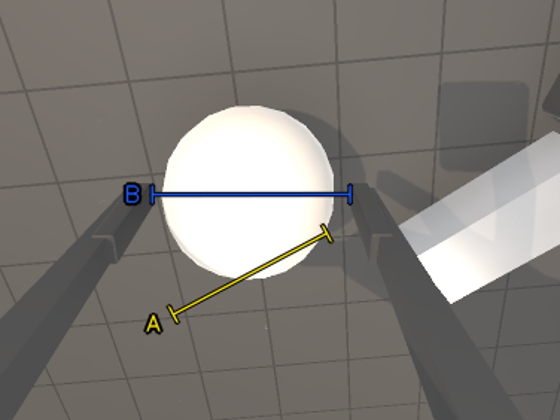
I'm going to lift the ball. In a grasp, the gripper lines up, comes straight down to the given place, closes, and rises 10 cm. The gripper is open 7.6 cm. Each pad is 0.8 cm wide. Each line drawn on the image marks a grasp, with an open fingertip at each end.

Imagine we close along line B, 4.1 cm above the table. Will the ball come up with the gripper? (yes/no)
yes
